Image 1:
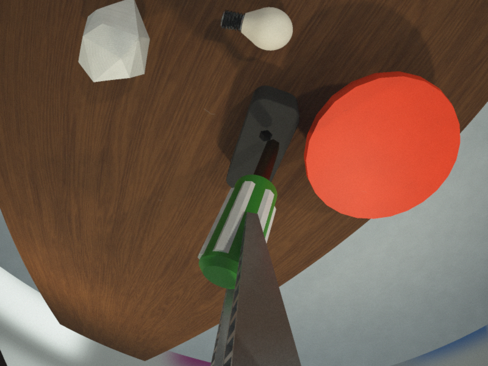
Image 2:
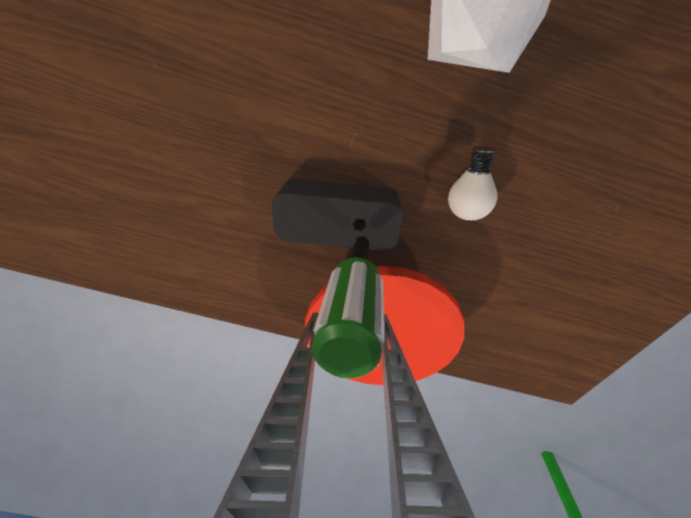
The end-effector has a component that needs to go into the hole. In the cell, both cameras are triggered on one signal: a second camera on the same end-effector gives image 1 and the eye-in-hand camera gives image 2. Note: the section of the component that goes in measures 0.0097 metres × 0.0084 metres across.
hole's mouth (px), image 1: x=265, y=135
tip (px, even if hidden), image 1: x=273, y=144
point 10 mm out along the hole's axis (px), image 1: x=264, y=142
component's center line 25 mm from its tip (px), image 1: x=265, y=165
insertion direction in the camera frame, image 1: [0.13, -0.64, 0.76]
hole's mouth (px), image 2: x=359, y=225
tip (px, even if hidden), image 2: x=362, y=242
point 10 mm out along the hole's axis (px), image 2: x=359, y=232
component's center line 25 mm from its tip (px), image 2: x=359, y=258
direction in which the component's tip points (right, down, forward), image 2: [0.10, -0.41, 0.90]
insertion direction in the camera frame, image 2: [0.07, -0.55, 0.83]
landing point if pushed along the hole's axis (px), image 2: x=362, y=232
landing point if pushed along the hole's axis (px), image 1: x=273, y=135
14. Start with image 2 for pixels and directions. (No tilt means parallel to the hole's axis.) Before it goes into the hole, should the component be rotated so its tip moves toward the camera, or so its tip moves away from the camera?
It should be rotated so its tip moves toward the camera.
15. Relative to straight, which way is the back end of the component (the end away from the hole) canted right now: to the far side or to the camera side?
Camera side
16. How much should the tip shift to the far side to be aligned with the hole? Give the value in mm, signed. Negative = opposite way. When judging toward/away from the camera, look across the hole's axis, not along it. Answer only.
-5.6
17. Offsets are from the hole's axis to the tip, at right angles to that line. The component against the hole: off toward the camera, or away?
away
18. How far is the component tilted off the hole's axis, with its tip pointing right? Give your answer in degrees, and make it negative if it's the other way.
2
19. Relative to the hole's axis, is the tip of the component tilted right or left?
right
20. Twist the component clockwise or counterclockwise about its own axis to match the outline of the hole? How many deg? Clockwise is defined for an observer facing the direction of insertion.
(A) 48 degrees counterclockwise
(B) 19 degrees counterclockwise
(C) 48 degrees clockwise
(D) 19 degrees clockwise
D
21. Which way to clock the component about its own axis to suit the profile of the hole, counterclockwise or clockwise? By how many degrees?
19 degrees clockwise
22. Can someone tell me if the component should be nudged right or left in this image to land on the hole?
It should be nudged left.
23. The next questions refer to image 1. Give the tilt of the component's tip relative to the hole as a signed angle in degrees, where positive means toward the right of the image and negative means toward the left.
+9°
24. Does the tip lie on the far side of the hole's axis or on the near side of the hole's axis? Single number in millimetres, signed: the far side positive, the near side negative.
-0.9
